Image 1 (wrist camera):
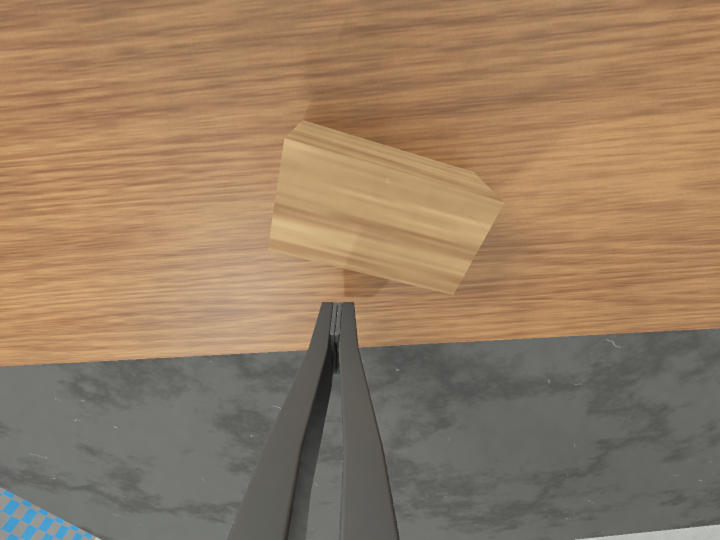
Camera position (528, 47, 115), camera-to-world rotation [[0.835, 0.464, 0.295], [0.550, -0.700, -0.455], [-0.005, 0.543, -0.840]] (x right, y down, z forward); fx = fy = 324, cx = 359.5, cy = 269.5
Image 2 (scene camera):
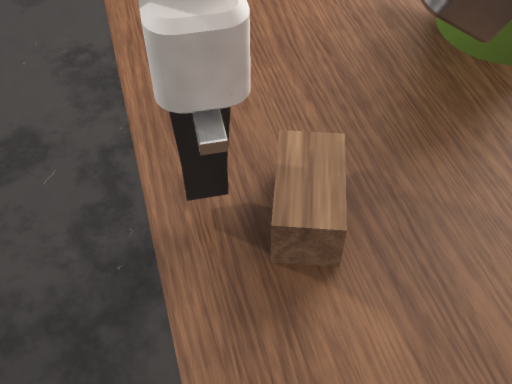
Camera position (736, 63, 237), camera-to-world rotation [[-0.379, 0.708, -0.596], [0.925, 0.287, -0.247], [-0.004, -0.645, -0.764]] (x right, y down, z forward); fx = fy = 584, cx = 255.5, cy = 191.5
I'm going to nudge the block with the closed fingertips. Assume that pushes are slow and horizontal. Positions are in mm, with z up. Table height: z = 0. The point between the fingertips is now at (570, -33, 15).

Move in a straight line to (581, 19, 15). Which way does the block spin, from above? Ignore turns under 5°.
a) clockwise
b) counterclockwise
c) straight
b

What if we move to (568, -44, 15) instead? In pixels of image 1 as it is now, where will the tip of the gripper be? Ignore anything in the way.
(321, 337)

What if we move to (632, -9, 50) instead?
(525, 423)

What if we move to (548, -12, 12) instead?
(320, 254)

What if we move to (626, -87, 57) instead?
(379, 522)

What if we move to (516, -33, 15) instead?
(212, 260)
